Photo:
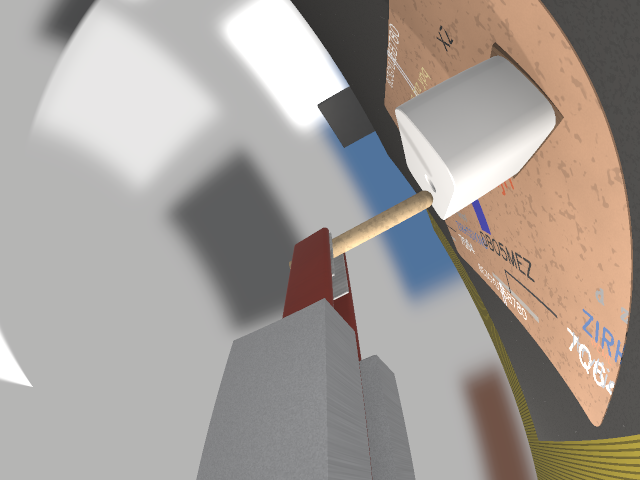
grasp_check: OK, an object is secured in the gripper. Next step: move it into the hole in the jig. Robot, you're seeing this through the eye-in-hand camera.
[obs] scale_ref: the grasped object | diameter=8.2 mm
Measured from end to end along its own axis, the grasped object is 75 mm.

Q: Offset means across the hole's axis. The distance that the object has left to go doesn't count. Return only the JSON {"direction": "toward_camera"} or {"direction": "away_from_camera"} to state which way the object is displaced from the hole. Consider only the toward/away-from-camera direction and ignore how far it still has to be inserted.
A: {"direction": "toward_camera"}
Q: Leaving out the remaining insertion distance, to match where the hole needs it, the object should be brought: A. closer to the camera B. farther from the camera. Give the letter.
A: B
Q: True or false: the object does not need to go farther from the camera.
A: False
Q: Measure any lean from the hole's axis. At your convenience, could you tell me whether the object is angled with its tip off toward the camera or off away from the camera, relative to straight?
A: Away
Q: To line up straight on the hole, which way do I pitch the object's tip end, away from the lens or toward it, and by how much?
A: Toward the lens, 7°
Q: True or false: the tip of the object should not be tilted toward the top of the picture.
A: False
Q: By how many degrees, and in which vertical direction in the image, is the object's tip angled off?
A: 3° down
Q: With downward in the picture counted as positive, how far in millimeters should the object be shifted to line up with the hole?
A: -5.3 mm
